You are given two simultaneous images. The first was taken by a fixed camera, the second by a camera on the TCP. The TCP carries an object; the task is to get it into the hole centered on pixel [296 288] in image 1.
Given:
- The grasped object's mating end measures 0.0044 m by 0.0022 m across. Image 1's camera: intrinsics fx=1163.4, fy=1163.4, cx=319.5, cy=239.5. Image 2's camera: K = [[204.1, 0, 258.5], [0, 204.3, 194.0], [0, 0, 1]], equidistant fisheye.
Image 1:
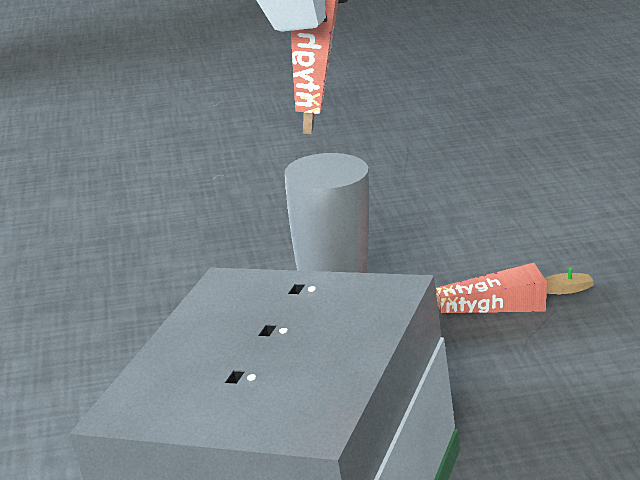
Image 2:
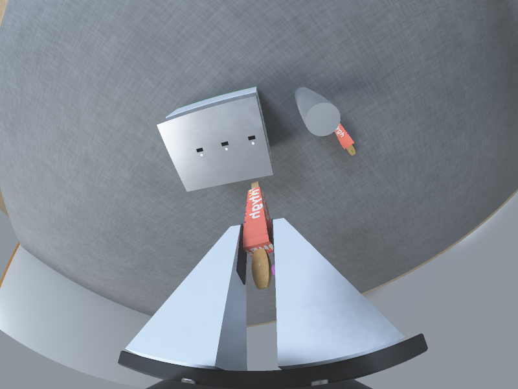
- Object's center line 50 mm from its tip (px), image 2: (261, 266)
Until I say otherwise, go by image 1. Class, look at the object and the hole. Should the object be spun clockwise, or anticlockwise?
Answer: clockwise
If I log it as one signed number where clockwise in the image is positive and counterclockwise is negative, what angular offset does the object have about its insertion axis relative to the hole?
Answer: -13°
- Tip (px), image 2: (255, 183)
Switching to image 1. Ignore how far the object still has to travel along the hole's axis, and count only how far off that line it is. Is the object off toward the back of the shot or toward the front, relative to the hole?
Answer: Toward the front
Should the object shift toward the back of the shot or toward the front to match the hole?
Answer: Toward the back
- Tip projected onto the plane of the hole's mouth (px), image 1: (335, 289)
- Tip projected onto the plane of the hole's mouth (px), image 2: (255, 150)
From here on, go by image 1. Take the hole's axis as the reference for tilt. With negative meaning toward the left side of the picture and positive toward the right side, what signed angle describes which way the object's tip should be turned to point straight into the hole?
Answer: +11°
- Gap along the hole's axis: 45.6 mm
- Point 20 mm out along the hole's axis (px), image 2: (251, 148)
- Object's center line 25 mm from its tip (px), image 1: (313, 34)
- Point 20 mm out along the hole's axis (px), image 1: (284, 222)
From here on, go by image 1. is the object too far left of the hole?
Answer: no
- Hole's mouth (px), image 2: (251, 137)
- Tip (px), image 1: (308, 130)
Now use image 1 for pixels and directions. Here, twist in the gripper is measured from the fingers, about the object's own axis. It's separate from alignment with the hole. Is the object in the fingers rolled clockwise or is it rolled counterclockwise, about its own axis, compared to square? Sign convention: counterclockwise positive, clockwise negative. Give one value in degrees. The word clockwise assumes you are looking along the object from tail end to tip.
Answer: +13
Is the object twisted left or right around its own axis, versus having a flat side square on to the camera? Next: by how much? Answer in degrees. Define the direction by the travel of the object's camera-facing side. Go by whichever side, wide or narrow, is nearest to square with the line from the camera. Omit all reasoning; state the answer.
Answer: Left, 6°
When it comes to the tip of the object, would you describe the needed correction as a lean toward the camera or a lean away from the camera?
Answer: Toward
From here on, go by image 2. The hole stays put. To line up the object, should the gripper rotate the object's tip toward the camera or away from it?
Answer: Rotate the tip 12° away from the camera.
